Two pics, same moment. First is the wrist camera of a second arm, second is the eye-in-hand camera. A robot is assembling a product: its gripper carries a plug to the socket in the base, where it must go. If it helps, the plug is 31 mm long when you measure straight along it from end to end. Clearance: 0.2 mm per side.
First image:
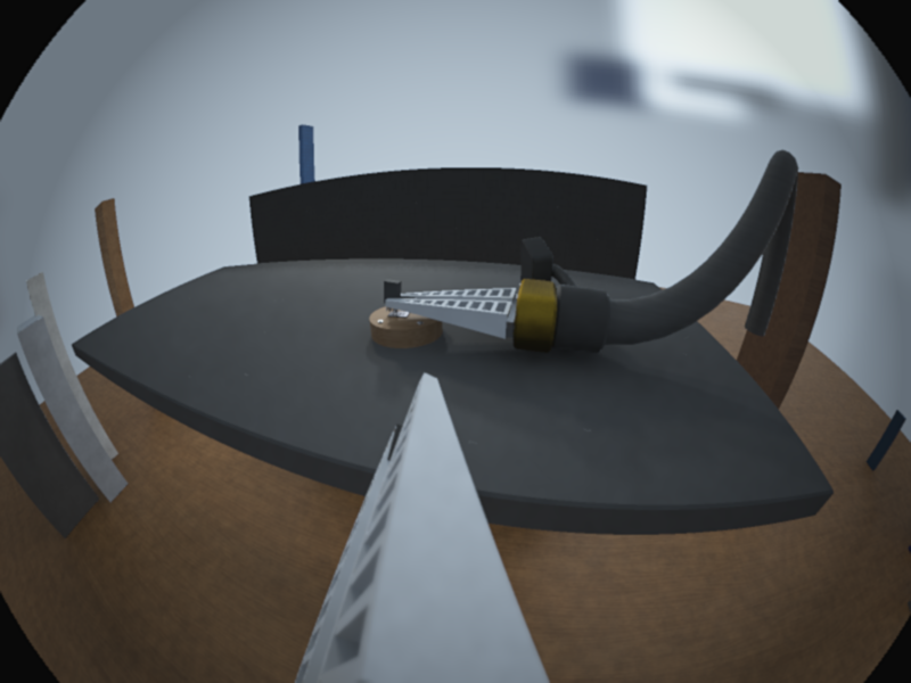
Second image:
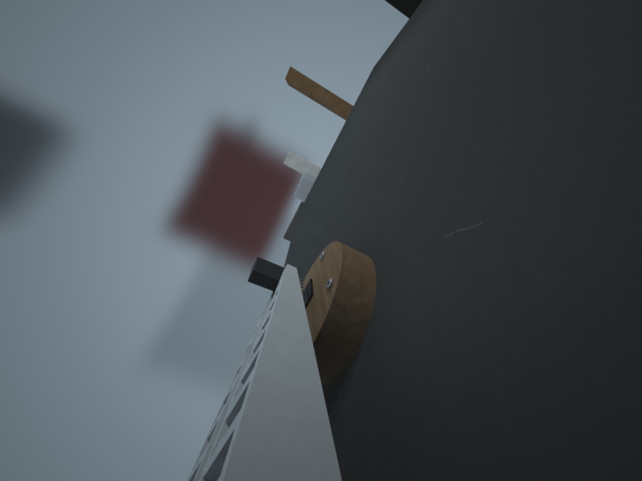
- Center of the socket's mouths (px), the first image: (398, 313)
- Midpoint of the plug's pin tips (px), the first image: (392, 311)
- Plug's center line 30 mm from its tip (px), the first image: (392, 282)
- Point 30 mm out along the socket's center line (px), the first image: (396, 284)
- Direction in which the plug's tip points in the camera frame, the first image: [-0.10, 0.87, 0.48]
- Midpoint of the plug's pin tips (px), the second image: (301, 287)
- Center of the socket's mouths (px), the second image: (305, 294)
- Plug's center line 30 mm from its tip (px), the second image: (254, 269)
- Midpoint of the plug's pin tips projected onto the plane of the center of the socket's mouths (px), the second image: (305, 289)
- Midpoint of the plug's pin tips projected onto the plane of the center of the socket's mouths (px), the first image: (392, 313)
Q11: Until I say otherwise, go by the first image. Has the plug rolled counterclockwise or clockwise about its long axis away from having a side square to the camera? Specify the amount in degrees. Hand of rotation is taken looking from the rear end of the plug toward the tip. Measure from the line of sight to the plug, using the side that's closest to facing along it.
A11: Hard to tell from this view: somewhere between 38° clockwise and 7° counterclockwise. I'd look again from closer, or from another side.
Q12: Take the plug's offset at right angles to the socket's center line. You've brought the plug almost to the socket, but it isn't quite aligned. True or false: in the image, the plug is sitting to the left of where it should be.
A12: True
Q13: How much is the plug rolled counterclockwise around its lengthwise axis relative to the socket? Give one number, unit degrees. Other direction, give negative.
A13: -8
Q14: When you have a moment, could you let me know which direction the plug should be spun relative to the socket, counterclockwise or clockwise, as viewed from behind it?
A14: Counterclockwise
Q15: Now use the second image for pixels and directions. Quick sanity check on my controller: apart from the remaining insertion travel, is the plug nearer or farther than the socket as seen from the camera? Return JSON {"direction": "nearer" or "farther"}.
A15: {"direction": "farther"}
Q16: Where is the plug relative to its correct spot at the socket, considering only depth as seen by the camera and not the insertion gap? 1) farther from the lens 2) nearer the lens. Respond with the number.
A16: 1
